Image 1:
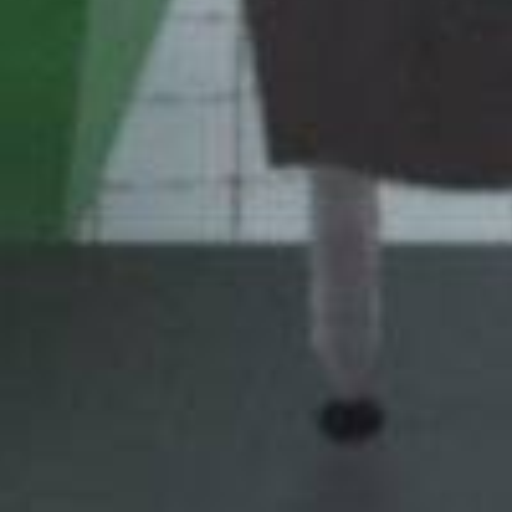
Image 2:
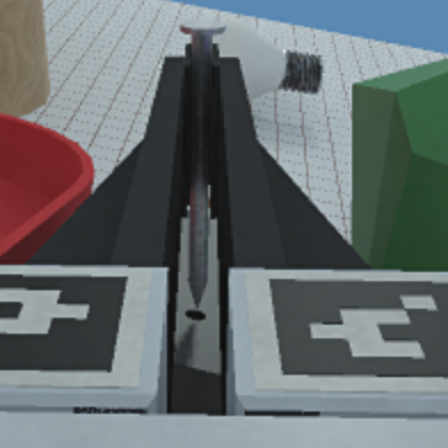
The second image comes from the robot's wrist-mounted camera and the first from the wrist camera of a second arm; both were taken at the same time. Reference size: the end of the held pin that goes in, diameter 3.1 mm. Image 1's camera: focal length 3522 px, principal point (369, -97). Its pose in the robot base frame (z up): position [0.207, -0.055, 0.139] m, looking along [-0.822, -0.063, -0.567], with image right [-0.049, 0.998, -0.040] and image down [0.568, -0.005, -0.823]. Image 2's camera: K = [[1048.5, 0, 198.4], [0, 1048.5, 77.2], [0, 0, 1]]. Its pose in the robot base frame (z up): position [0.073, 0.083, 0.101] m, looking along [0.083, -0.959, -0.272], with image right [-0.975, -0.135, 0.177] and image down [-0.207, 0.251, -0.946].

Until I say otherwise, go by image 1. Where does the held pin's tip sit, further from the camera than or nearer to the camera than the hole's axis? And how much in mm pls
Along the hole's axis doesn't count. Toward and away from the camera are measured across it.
0.0 mm
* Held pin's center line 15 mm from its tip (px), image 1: (340, 194)
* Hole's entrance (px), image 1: (351, 419)
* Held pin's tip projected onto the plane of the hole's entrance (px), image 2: (195, 315)
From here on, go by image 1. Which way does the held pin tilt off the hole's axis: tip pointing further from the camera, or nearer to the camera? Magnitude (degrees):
Further, 9°
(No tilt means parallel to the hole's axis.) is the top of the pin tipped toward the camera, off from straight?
yes
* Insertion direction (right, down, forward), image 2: [-0.18, 0.95, 0.27]
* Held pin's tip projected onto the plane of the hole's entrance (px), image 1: (351, 419)
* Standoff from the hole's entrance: 1.4 mm
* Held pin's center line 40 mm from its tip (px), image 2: (201, 64)
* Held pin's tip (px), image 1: (350, 398)
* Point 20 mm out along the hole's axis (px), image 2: (218, 199)
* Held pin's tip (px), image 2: (197, 307)
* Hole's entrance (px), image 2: (195, 315)
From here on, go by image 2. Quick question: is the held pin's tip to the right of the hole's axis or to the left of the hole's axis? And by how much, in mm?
0.0 mm
